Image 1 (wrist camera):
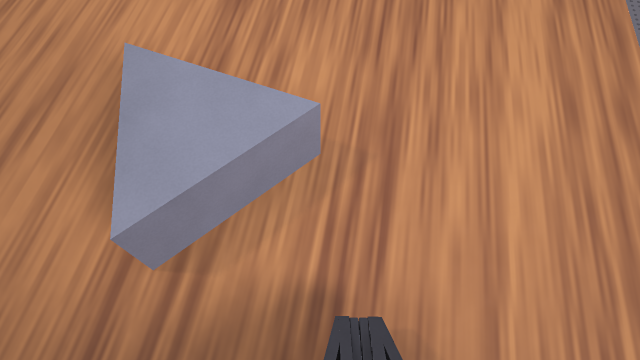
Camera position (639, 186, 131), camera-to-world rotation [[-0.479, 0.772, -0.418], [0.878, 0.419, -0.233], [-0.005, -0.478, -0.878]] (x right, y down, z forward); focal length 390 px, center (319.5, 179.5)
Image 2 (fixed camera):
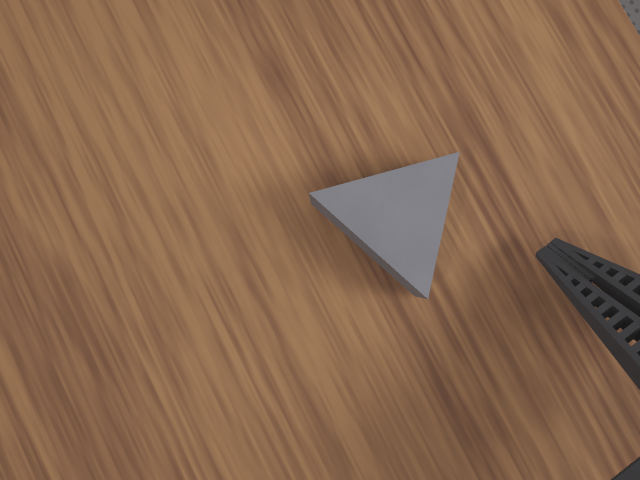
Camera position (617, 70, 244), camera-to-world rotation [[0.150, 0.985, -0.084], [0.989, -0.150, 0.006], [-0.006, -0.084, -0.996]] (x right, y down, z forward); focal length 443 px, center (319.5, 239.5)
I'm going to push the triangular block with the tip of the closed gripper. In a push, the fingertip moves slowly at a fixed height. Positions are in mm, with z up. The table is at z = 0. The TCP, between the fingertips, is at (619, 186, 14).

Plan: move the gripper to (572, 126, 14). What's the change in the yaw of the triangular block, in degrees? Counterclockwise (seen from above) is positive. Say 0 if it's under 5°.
27
